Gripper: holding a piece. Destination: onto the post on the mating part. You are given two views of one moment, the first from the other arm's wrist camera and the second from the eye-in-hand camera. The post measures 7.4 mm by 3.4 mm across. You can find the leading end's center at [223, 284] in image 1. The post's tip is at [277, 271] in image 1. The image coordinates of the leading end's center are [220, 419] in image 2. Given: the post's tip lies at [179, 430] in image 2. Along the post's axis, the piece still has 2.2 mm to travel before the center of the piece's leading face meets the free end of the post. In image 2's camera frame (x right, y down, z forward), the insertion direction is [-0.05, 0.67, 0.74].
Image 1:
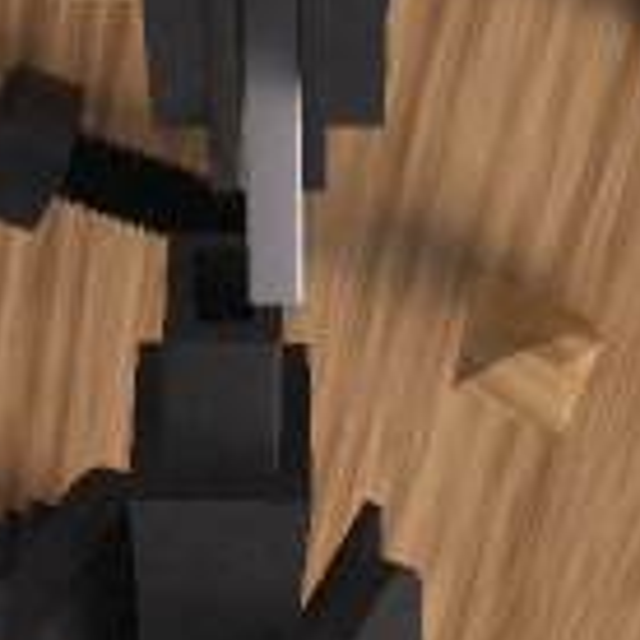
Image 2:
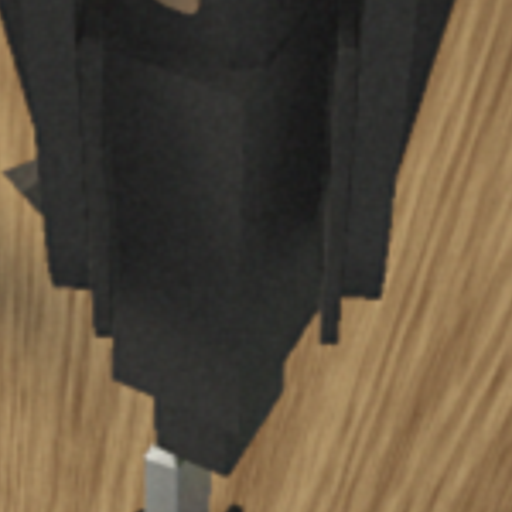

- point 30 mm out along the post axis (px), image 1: [284, 571]
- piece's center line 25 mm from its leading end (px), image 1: [220, 567]
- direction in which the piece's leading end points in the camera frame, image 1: [0.04, -0.75, -0.66]
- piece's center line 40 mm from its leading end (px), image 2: [222, 76]
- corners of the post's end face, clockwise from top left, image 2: [183, 404], [208, 413], [175, 458], [150, 448]
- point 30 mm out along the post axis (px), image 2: [183, 161]
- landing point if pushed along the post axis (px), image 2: [219, 436]
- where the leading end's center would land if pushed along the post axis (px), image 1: [222, 259]
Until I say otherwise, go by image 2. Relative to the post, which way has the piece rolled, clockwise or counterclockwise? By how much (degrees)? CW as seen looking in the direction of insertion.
clockwise, 1°
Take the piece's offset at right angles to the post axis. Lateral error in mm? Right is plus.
3.6 mm
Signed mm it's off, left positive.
-3.6 mm
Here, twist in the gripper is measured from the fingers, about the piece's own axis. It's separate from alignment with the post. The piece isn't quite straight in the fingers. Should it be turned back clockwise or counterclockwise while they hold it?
It should be turned back counterclockwise, 26 degrees.
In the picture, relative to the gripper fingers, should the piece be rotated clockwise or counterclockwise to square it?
It should be rotated counterclockwise.
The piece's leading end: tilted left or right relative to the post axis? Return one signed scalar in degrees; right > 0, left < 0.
1
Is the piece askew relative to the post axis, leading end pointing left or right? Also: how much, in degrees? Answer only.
right, 1°
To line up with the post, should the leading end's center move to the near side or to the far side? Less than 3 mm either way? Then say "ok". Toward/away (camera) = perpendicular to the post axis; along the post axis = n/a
ok
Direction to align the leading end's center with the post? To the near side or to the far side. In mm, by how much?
far side, 0.5 mm
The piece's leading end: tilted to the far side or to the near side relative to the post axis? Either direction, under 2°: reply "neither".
far side
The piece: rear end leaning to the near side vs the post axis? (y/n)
yes
